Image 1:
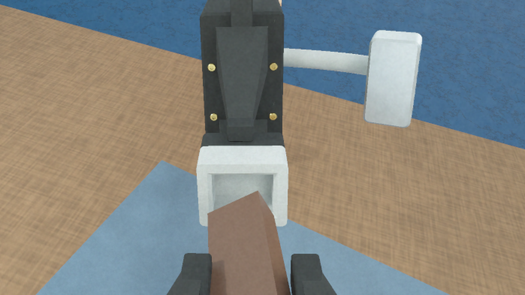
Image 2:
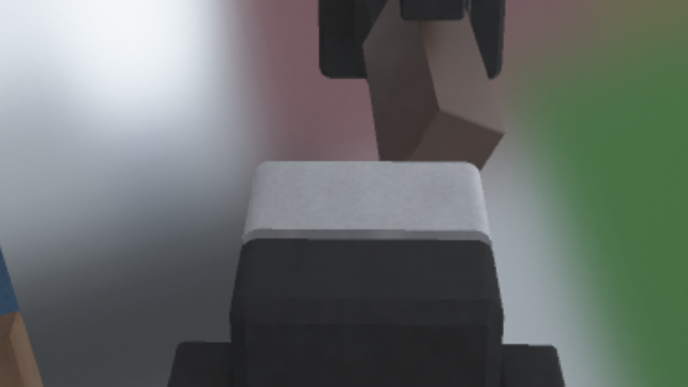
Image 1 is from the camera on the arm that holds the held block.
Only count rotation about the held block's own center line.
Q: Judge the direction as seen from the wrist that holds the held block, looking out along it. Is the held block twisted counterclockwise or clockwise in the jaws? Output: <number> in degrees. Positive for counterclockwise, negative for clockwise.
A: 26

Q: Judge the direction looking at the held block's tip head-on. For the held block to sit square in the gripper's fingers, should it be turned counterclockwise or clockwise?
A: counterclockwise

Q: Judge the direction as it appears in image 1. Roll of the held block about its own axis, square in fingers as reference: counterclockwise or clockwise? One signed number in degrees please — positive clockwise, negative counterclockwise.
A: -26

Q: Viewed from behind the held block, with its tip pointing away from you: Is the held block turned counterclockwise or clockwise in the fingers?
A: counterclockwise
